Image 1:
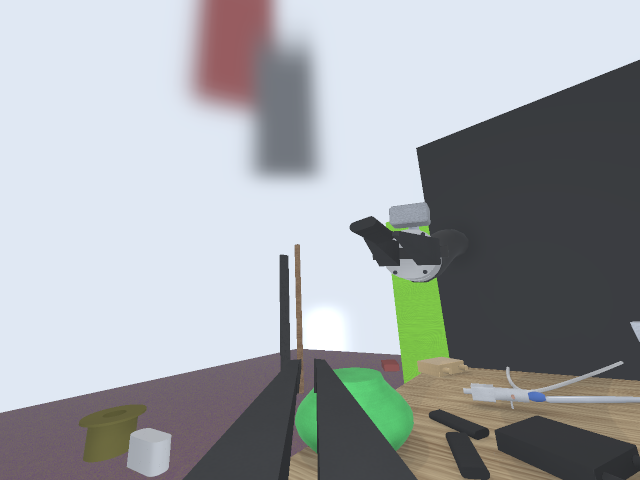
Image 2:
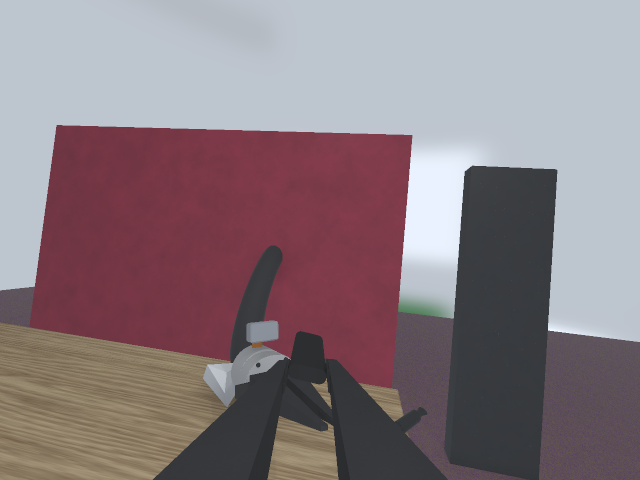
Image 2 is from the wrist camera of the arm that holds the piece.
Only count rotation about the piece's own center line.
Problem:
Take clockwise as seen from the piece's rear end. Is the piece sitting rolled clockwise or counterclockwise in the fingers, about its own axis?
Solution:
Clockwise
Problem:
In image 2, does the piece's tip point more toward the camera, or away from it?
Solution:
Away
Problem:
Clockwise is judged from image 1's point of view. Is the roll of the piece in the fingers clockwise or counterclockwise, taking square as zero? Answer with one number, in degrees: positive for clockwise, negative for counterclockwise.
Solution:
-14
